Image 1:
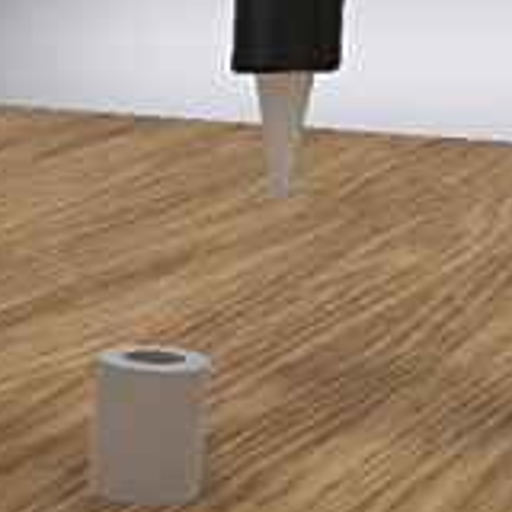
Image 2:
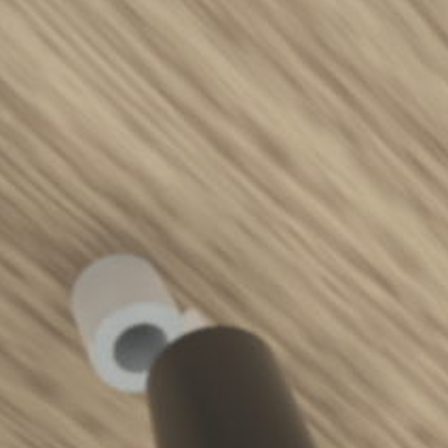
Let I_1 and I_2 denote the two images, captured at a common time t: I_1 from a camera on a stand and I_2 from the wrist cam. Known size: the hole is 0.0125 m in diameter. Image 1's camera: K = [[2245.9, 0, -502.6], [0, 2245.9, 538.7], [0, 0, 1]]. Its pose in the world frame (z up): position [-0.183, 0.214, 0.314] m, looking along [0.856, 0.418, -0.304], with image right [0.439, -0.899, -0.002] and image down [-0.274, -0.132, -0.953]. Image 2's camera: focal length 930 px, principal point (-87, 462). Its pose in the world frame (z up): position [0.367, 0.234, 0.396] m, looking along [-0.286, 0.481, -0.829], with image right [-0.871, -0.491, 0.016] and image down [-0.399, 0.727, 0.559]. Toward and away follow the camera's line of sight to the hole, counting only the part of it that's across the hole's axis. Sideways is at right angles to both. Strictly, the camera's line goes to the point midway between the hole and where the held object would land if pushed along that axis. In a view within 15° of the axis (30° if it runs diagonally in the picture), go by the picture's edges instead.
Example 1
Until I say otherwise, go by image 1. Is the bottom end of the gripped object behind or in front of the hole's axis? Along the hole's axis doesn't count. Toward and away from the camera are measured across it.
Behind

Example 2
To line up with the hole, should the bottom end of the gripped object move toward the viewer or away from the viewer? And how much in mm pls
9.2 mm toward

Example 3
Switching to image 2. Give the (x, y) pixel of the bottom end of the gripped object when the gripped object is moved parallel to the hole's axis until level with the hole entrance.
(150, 250)

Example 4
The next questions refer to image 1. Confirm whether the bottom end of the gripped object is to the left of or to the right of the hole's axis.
Right

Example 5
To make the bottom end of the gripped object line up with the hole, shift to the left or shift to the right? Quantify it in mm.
20.9 mm left

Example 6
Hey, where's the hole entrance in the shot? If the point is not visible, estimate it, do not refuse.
(154, 357)

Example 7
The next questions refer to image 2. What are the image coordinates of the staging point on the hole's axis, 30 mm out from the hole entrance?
(174, 419)

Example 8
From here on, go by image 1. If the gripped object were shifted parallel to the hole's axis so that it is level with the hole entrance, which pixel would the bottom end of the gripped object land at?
(262, 354)

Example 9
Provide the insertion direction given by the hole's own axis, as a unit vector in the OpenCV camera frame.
[0.00, 0.95, 0.30]

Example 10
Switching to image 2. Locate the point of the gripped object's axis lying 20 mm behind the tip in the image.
(206, 368)

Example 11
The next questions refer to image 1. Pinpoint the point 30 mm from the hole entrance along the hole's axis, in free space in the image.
(167, 209)

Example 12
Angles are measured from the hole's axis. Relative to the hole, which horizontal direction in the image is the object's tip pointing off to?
Right

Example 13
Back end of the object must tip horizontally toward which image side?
Right

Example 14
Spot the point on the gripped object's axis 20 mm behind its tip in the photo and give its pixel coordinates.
(283, 97)

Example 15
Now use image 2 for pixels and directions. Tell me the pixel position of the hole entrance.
(140, 348)

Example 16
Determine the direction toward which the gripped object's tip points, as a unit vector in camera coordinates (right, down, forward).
[0.11, -0.56, 0.82]

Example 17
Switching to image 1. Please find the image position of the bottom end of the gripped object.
(278, 199)

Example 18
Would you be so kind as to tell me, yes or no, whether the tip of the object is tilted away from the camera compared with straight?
No

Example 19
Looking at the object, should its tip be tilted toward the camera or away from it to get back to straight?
away

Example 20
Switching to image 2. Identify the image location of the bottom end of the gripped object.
(190, 315)
